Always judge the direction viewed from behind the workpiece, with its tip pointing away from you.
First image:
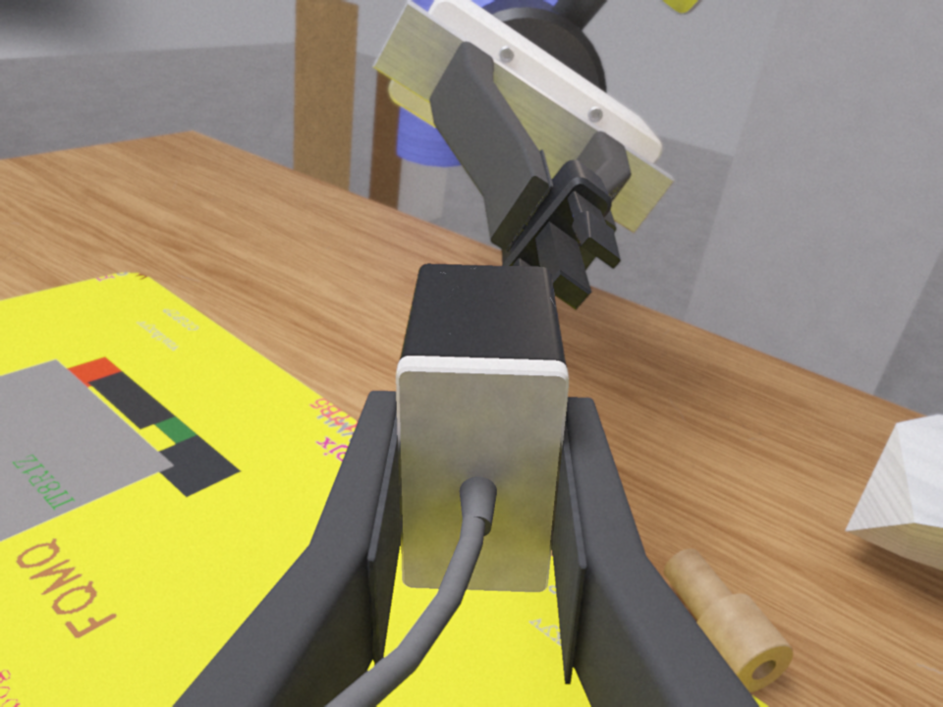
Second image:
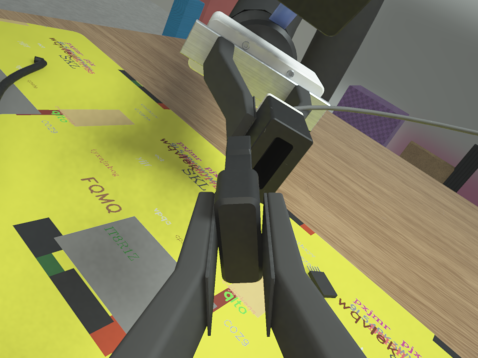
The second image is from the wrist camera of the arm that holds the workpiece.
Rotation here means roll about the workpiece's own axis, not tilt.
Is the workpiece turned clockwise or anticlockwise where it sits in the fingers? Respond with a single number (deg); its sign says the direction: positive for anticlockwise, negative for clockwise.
4
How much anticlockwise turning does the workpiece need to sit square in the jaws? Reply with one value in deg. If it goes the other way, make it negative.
-4
